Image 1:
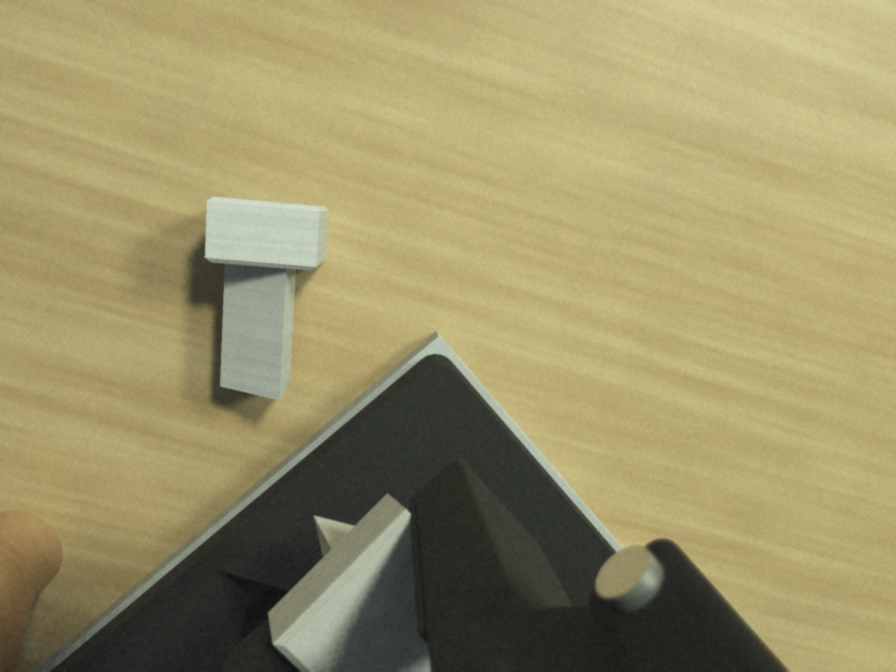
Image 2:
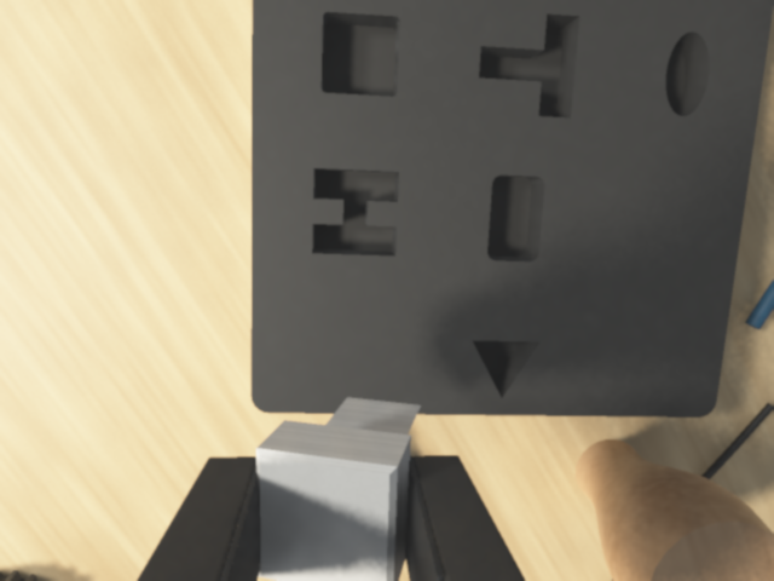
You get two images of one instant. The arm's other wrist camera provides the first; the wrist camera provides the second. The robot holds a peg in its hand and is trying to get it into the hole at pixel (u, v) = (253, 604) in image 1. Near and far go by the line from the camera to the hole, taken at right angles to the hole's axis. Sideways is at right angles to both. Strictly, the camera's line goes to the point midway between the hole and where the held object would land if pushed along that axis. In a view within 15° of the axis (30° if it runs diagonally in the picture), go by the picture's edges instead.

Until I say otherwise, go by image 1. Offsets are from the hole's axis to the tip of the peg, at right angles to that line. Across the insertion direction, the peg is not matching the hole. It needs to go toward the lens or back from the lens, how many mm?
Back from the lens, 34 mm.
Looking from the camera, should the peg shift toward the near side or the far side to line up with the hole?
Far side
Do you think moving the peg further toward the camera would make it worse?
Yes
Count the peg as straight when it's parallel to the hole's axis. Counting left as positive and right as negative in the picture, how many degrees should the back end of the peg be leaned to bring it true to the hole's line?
9°
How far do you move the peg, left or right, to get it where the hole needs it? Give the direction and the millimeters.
17 mm left
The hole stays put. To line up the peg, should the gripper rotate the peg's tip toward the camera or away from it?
Rotate the tip 14° toward the camera.
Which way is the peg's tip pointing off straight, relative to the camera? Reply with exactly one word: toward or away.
away
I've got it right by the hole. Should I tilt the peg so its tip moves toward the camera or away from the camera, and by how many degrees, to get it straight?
Tip toward the camera, 14°
